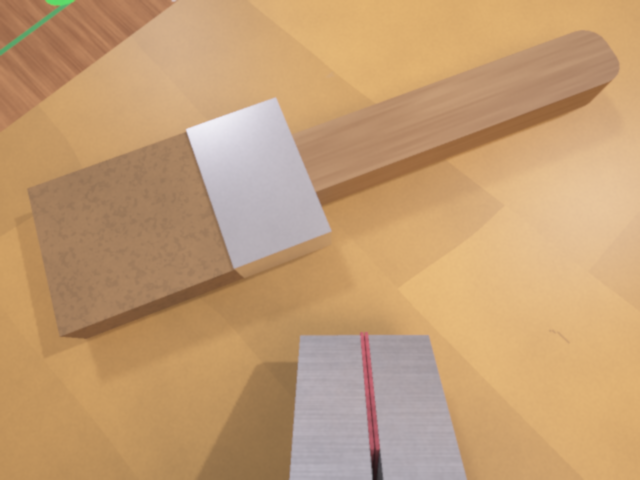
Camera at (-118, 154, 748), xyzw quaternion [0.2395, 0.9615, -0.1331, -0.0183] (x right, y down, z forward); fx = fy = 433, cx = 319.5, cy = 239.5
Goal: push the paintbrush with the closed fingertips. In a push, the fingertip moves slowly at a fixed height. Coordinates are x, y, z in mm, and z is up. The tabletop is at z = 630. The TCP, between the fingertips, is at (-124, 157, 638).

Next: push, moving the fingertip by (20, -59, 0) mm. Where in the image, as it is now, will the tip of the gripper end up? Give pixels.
(194, 195)

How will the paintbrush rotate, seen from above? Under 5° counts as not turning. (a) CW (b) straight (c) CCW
a

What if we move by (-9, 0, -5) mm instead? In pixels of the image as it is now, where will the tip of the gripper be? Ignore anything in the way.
(391, 342)
